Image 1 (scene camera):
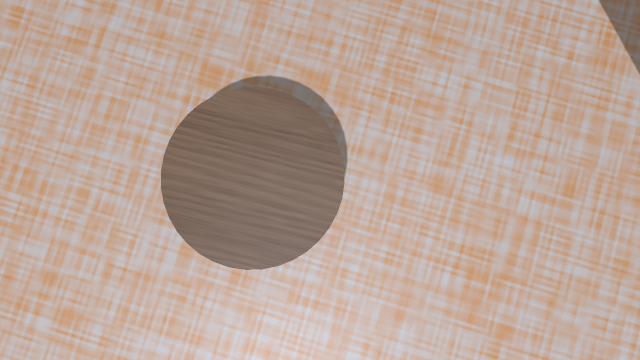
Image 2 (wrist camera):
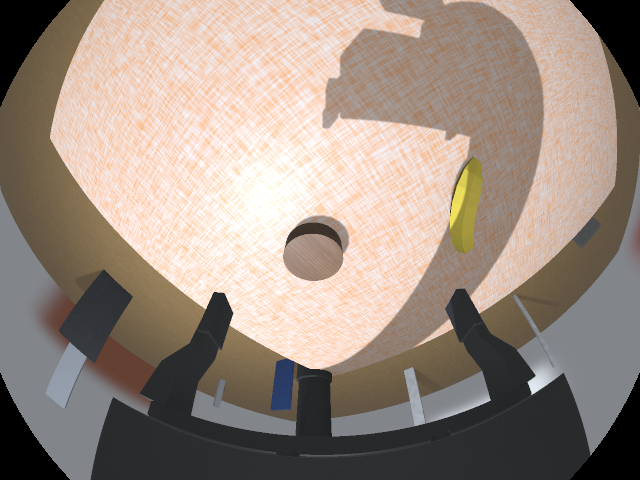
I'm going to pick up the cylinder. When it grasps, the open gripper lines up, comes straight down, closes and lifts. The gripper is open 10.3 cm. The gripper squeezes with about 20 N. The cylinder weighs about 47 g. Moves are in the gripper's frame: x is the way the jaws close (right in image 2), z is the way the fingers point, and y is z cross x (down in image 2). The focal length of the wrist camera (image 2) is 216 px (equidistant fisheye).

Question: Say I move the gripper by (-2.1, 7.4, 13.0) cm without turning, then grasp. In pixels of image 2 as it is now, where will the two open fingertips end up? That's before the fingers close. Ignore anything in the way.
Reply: (266, 255) and (358, 256)

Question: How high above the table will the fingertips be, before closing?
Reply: 1.7 cm

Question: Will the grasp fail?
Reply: No

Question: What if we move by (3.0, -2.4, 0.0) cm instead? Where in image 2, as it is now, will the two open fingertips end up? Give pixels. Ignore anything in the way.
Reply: (287, 263) and (511, 257)

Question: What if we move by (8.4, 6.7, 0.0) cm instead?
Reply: (383, 364) and (494, 340)

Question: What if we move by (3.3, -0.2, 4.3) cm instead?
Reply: (307, 245) and (462, 244)

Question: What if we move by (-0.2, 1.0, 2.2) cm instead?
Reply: (242, 285) and (425, 283)
